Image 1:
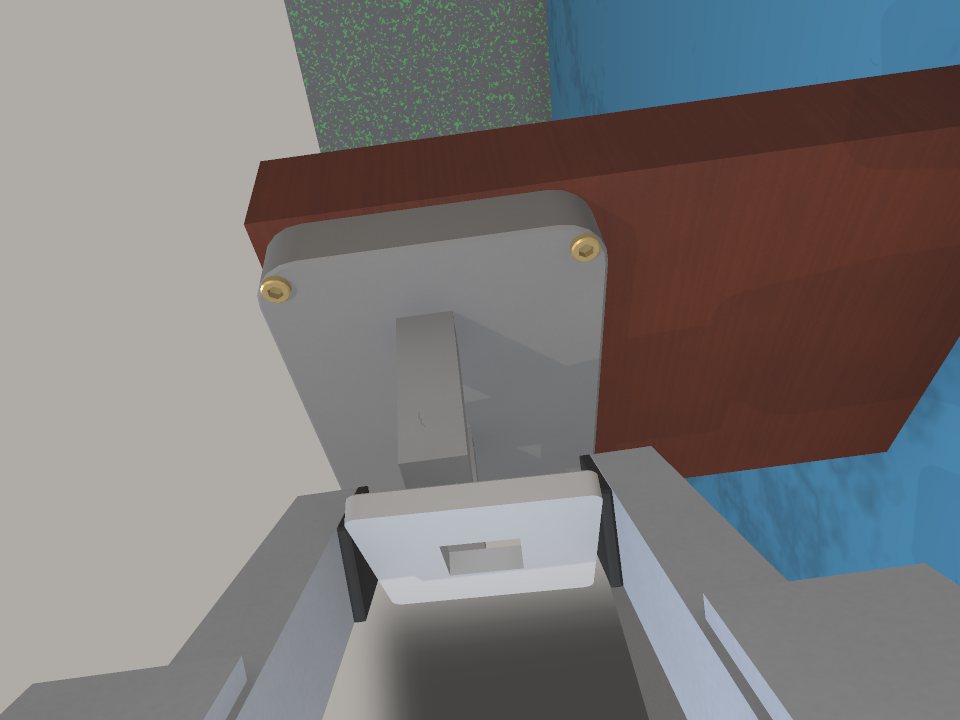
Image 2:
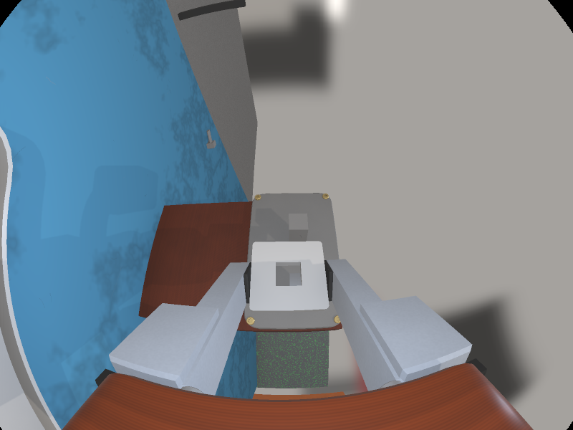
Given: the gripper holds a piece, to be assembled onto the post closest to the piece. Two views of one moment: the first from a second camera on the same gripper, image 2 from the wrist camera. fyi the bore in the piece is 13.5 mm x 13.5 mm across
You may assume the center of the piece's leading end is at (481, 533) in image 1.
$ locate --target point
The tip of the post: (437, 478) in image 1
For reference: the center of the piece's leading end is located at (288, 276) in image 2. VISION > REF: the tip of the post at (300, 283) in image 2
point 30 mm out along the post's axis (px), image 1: (447, 637)
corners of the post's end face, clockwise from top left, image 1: (398, 463), (467, 454), (474, 492), (409, 501)
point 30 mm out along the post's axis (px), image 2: (303, 266)
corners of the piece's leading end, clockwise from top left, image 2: (253, 245), (320, 244), (327, 310), (250, 312)
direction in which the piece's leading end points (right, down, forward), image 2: [-0.01, 0.57, 0.82]
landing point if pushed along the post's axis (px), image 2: (288, 282)
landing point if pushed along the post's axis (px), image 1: (475, 475)

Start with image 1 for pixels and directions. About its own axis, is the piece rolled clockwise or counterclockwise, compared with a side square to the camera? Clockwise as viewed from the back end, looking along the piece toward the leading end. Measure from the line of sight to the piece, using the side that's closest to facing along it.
counterclockwise

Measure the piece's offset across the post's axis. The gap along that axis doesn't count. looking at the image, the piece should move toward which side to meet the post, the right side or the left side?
the left side

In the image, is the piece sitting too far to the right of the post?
Yes

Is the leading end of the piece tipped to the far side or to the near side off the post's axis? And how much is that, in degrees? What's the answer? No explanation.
near side, 5°

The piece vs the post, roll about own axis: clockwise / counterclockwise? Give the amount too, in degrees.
counterclockwise, 1°

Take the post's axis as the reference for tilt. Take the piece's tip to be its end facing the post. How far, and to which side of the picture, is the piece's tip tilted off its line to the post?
2° to the right

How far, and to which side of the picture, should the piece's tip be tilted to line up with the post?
2° to the left

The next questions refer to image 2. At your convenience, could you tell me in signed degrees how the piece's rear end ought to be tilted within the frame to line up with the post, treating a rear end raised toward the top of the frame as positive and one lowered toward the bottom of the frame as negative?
-5°

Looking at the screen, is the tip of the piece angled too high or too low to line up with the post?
Too low
